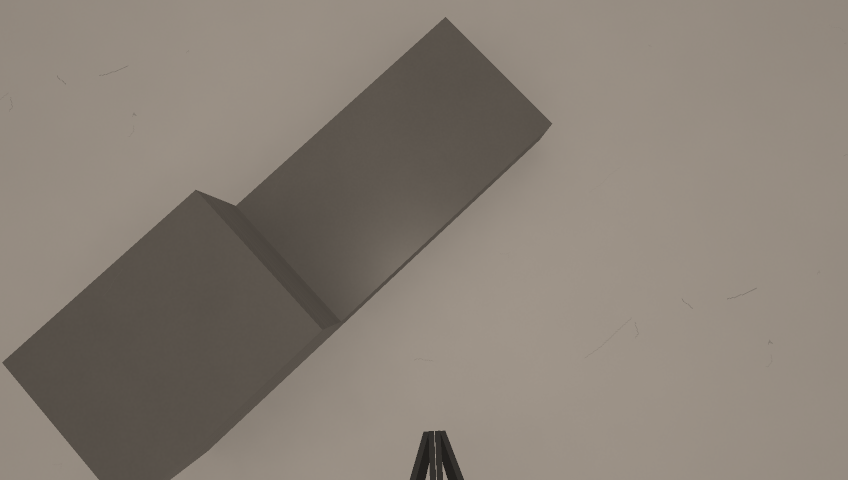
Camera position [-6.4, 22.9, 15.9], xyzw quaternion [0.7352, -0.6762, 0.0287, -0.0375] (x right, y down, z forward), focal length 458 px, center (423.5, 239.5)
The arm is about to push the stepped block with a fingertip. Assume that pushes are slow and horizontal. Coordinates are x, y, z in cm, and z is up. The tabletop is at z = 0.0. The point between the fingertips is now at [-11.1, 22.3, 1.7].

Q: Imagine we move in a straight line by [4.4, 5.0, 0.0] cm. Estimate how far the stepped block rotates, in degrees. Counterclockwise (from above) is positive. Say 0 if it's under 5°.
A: 0
